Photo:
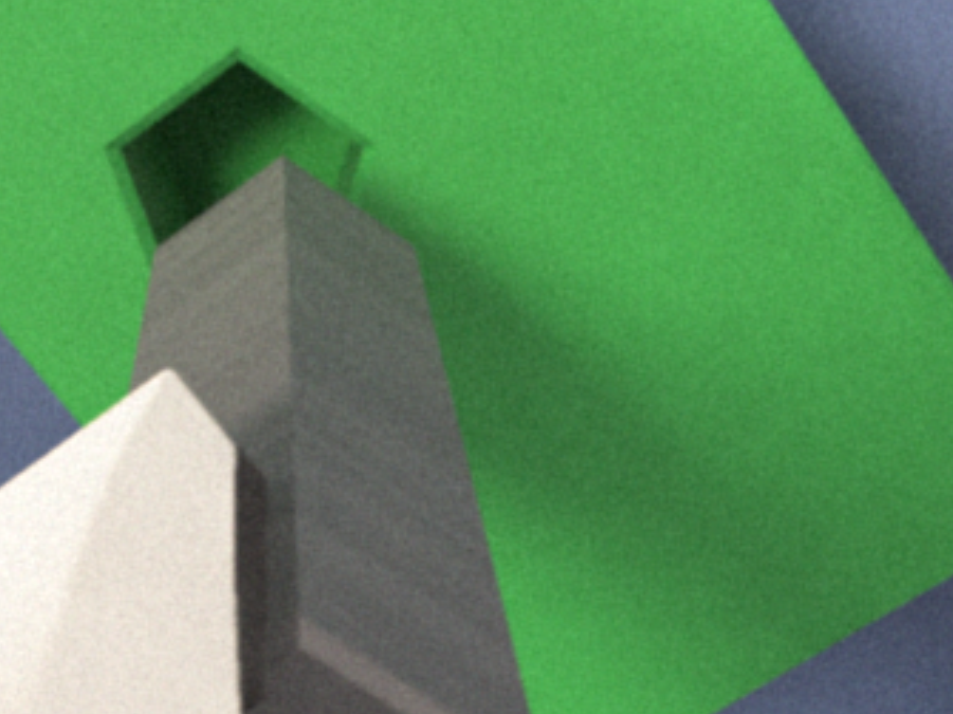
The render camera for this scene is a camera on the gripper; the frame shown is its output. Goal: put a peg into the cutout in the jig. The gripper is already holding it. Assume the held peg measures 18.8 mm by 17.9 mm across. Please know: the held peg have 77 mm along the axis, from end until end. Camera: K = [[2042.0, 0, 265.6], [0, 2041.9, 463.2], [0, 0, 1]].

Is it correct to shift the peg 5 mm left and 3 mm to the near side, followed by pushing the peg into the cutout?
Not yet. Tilt the peg's back end 2.6° left and 2.7° to the far side, pivoting on its tip. Then make that move, and push it straight in.
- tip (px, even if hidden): [284, 285]
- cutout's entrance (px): [241, 189]
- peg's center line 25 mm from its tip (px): [288, 399]
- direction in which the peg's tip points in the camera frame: [0.00, -0.37, 0.93]
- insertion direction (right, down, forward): [0.05, -0.40, 0.91]
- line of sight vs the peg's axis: 16.6°
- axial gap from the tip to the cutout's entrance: 12 mm
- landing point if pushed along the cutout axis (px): [291, 235]
